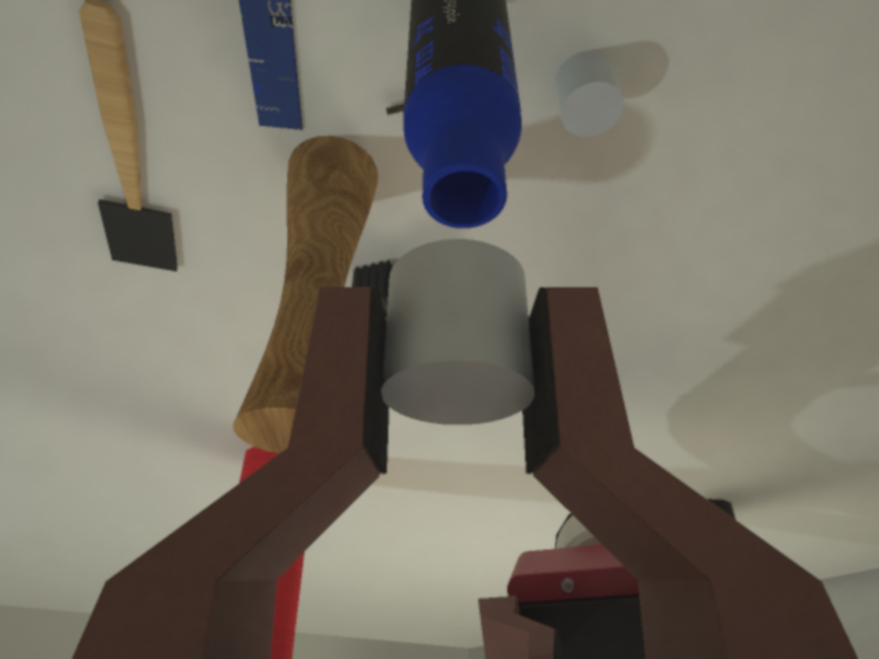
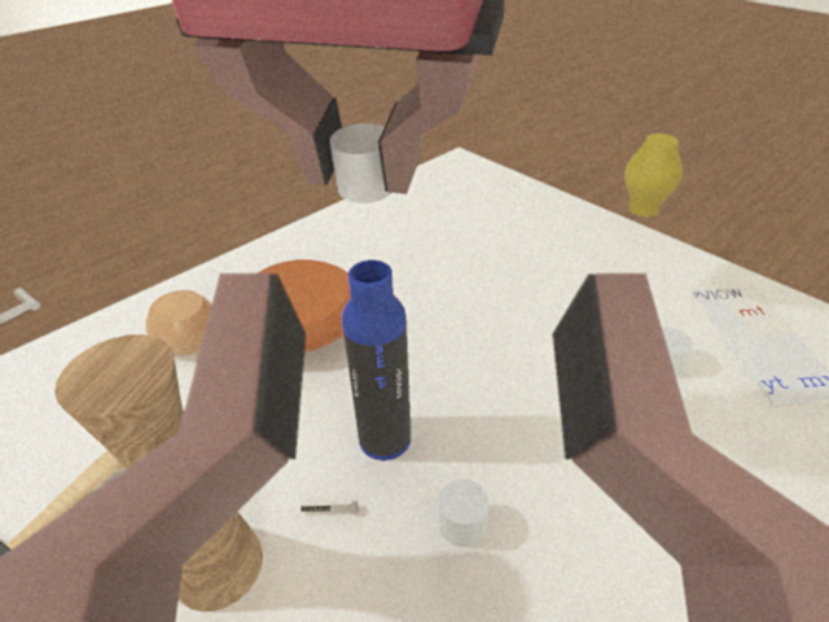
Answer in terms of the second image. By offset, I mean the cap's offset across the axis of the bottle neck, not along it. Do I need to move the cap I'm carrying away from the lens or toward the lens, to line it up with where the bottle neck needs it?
I need to move it toward the lens.

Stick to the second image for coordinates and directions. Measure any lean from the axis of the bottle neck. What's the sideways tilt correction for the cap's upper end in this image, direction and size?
Right, 2°

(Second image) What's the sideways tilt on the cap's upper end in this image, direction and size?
Left, 2°

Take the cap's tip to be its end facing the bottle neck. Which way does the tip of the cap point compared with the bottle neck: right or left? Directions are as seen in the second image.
Right

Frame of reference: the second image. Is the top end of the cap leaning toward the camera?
Yes

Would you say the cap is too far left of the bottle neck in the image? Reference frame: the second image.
No

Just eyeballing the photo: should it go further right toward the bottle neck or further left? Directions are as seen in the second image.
It should go further left.

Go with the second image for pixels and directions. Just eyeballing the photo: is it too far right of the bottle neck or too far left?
It's too far right.
